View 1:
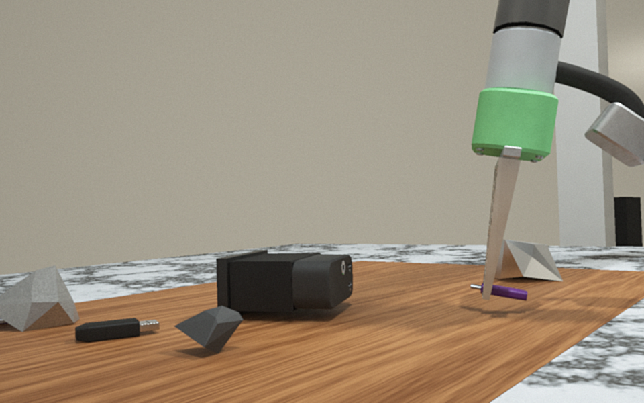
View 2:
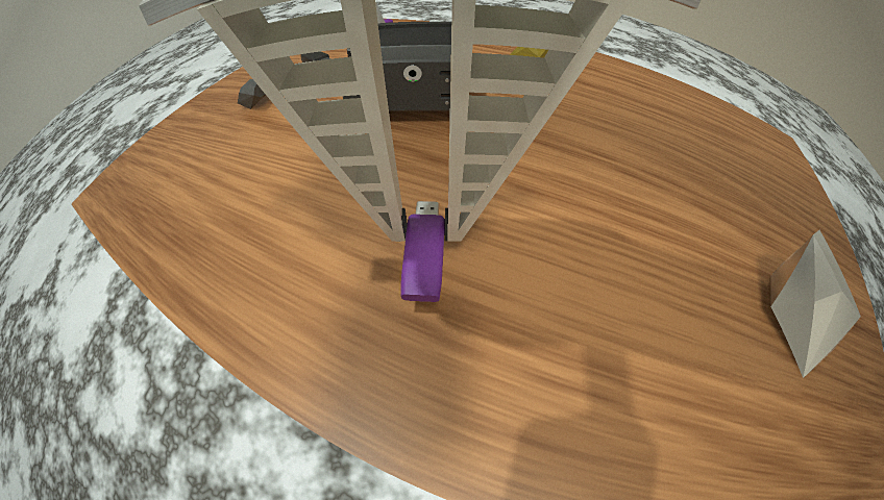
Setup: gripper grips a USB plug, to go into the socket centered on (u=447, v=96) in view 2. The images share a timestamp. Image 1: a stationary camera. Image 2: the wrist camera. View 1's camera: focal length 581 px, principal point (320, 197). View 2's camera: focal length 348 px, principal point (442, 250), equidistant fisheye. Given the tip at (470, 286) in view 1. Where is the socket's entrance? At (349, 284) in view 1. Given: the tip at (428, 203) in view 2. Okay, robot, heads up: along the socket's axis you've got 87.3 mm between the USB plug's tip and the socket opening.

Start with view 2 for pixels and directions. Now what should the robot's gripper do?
Swing the USB plug's tail end 9.6° closer to the camera, pivoting on its tip. Shift the USB plug 6 mm right. Then push it straight in.
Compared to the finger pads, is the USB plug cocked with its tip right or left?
Right
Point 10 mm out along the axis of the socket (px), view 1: (363, 284)
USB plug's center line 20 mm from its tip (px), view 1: (500, 291)
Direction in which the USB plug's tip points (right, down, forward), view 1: [-0.95, -0.13, 0.30]
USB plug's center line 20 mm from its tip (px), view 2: (423, 251)
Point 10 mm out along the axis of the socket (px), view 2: (446, 104)
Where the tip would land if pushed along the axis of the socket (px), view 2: (435, 96)
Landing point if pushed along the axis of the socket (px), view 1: (347, 285)
